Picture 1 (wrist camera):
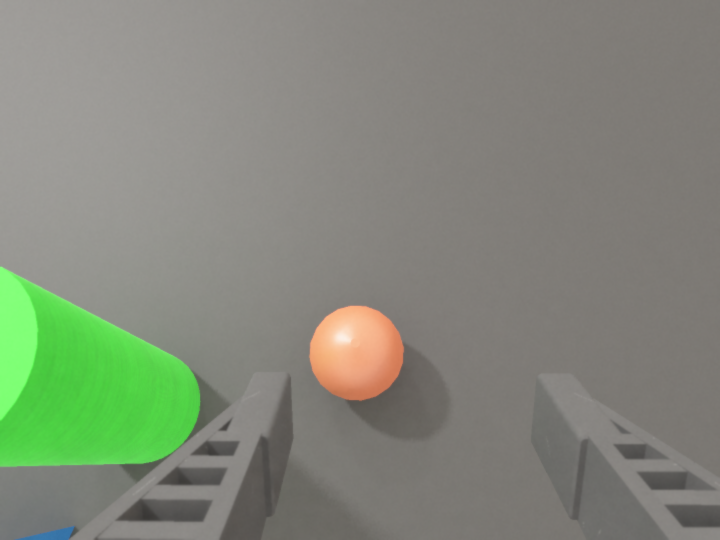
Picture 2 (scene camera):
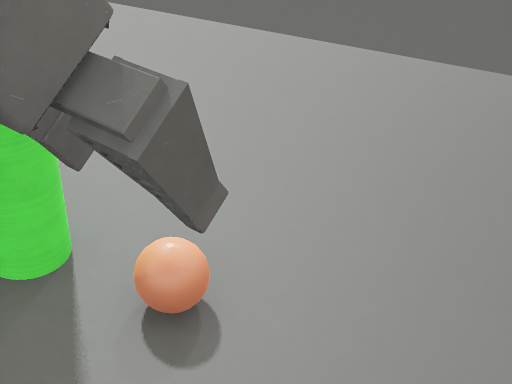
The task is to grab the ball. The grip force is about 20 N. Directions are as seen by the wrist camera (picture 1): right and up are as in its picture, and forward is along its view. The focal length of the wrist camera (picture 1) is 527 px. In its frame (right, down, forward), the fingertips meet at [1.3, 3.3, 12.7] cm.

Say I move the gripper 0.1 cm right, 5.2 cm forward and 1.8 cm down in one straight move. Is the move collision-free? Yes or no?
Yes

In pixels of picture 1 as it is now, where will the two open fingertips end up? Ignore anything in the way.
[314, 421] and [486, 423]

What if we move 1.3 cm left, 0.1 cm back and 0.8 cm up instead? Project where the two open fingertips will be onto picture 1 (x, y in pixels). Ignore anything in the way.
[238, 376] and [479, 378]

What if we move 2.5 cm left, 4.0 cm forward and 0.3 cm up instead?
[229, 365] and [412, 366]

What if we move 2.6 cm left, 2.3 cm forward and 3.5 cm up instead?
[213, 262] and [416, 262]

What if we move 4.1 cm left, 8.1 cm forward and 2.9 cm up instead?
[215, 281] and [361, 281]
